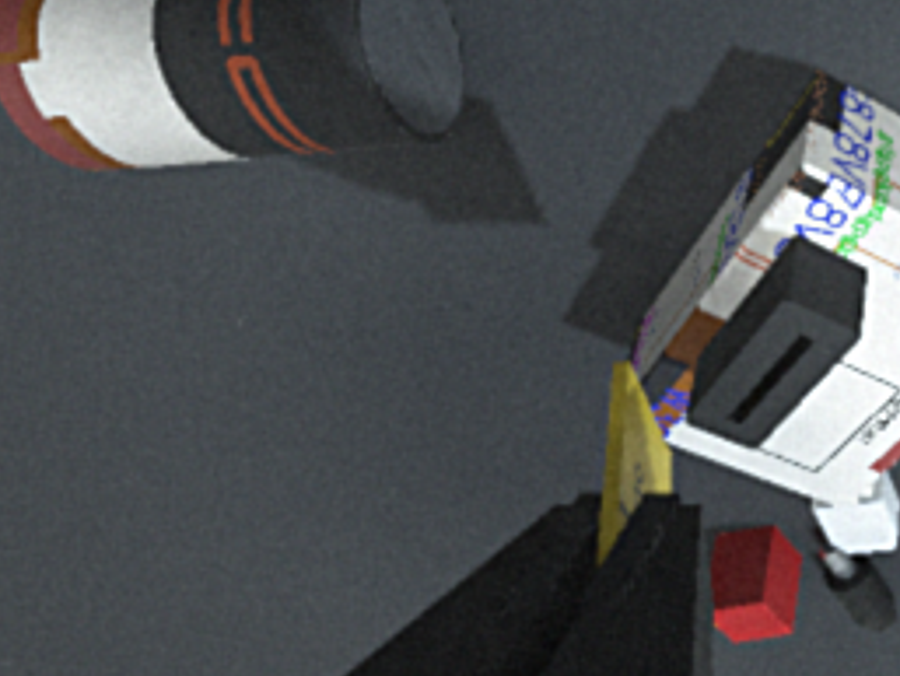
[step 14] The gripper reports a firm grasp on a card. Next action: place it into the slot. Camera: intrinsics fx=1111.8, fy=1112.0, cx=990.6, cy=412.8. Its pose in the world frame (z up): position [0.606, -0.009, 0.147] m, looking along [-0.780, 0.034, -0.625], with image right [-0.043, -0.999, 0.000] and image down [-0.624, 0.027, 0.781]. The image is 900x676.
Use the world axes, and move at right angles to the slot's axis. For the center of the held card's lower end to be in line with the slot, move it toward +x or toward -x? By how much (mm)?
6 mm -x
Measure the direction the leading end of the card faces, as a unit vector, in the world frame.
[0.10, 0.12, -0.99]
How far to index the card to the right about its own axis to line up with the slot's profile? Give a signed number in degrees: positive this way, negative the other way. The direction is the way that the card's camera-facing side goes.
36
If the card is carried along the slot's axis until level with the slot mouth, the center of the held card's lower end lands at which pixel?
(657, 357)
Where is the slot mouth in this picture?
(769, 381)
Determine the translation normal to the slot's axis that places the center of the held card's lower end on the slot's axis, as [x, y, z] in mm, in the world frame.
[-6.2, -15.4, 0.0]
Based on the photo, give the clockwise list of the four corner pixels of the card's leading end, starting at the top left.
(613, 361), (629, 360), (671, 453), (657, 454)
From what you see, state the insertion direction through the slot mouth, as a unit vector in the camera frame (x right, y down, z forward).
[0.00, -0.78, 0.62]
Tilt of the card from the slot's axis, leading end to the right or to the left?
left
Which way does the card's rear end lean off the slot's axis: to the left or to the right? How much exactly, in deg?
8° right
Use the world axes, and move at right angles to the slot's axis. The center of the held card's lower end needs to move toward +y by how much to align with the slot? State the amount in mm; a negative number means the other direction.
-15
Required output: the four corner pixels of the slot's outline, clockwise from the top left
(800, 334), (815, 341), (740, 424), (726, 418)
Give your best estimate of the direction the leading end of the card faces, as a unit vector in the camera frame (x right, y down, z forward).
[-0.12, -0.83, 0.54]
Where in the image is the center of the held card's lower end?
(644, 410)
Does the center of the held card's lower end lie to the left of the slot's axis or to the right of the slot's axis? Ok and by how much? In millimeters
17 mm left
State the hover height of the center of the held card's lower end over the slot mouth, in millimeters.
10
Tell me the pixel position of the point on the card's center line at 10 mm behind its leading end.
(640, 470)
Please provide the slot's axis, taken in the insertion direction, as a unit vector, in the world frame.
[0.00, 0.00, -1.00]
